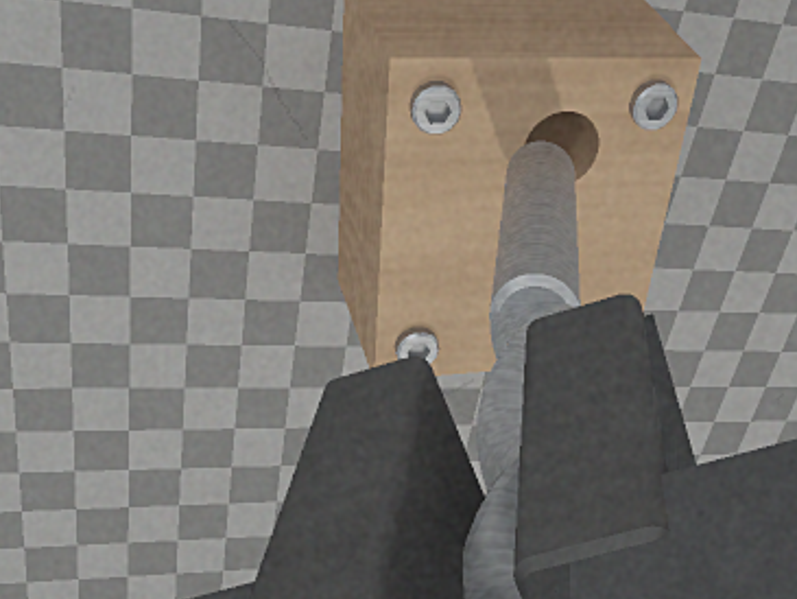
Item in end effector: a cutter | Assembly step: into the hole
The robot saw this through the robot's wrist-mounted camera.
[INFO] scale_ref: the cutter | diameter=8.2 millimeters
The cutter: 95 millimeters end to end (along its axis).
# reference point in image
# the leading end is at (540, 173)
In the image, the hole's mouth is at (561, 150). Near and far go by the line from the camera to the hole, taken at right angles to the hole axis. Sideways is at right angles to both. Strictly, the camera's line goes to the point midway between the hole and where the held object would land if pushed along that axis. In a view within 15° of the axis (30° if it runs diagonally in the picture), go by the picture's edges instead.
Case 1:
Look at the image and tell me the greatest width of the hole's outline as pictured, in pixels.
83
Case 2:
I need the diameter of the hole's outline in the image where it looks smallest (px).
69
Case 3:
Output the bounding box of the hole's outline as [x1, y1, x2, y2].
[522, 111, 599, 187]
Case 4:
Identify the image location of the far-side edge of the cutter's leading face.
(554, 196)
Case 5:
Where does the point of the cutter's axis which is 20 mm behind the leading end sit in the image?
(538, 231)
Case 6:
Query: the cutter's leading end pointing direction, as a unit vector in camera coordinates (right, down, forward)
[0.03, -0.55, 0.83]
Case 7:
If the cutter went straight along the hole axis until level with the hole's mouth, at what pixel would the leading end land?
(528, 155)
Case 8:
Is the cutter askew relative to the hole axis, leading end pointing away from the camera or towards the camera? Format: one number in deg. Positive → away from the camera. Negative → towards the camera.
+20
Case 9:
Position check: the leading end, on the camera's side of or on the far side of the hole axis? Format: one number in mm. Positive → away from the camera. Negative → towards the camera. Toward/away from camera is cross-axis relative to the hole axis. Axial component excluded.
-2
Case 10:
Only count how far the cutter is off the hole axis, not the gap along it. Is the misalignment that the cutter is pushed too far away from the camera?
No
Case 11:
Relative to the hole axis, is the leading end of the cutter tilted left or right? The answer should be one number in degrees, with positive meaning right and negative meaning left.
+10
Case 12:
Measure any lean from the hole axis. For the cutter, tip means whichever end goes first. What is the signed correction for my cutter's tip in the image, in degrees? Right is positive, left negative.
-10°
